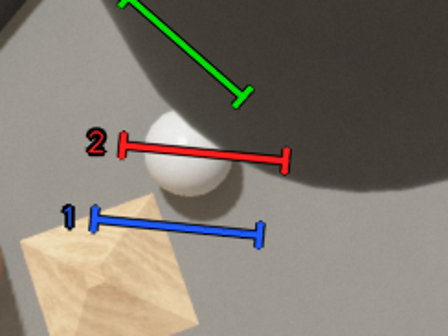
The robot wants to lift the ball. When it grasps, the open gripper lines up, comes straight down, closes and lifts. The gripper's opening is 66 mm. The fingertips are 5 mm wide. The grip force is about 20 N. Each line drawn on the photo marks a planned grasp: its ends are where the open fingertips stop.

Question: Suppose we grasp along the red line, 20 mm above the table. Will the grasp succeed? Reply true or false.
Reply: true
